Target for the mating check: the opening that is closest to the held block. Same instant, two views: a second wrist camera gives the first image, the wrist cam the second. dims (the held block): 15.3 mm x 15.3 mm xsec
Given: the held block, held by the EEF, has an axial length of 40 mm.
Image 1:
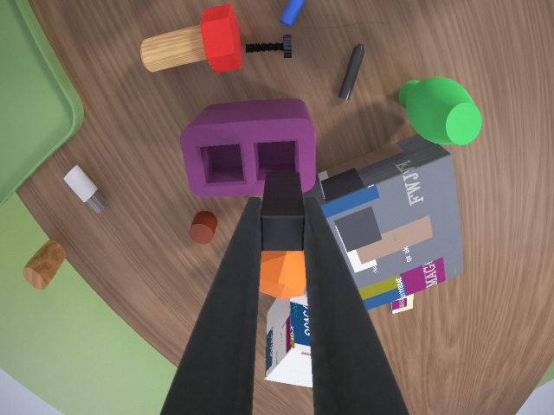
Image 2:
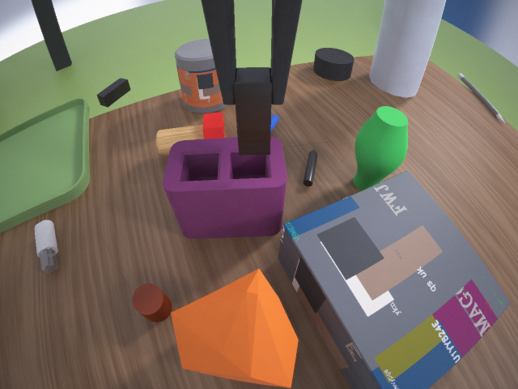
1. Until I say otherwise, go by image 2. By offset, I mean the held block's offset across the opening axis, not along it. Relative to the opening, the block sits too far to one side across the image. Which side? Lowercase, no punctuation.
right
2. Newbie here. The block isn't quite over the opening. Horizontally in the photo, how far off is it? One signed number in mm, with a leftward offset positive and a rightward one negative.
-3.5 mm
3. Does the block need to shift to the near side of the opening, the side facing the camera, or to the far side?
far
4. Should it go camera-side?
No.
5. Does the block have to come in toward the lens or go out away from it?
out
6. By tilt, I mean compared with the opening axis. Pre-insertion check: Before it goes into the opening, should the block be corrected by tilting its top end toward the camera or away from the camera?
Its top end should be tilted 2° toward the camera.
